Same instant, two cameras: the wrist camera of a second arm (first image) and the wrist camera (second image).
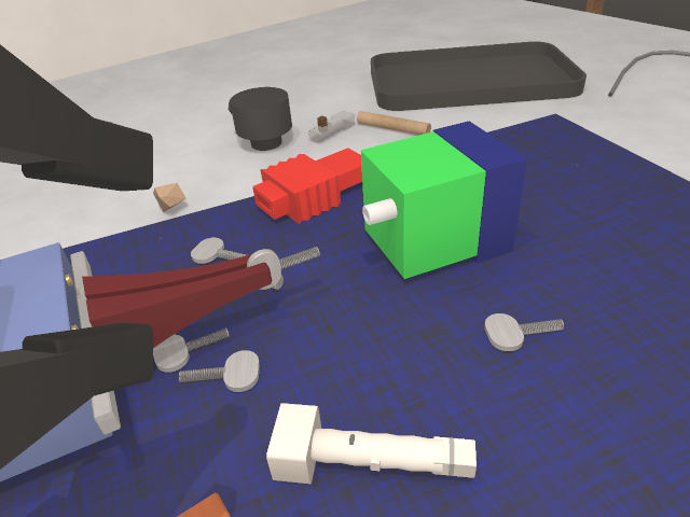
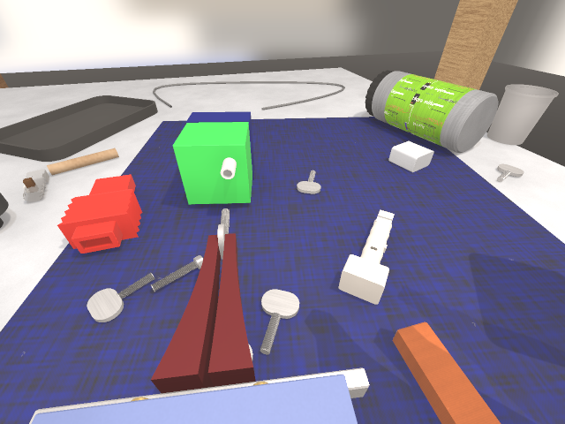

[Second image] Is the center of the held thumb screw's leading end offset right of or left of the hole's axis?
Right

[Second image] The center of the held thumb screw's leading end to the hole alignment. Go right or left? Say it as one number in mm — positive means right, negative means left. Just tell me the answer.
-3.7

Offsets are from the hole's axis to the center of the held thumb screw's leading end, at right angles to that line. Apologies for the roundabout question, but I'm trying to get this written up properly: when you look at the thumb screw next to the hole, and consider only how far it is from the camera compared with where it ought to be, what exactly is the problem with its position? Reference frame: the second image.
It's too far from the camera

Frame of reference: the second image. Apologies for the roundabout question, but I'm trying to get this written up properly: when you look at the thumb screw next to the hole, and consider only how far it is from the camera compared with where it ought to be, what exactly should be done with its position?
Move it closer to the camera

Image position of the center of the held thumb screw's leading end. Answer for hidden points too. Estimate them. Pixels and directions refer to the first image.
(317, 251)

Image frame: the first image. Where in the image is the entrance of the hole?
(366, 215)

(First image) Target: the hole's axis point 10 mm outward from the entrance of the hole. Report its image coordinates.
(346, 221)

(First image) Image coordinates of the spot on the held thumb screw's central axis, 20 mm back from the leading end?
(278, 265)

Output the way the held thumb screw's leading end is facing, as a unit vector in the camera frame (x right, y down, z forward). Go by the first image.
[0.89, -0.32, 0.31]

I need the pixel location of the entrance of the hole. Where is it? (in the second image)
(227, 173)

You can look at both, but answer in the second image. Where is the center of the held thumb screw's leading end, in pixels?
(225, 211)

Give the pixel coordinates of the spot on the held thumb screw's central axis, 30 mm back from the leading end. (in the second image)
(223, 246)

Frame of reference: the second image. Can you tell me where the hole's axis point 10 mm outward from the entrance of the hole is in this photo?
(225, 181)

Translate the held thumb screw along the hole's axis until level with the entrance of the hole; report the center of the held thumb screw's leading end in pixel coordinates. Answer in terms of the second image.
(230, 188)

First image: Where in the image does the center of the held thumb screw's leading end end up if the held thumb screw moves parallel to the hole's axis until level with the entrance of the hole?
(367, 236)
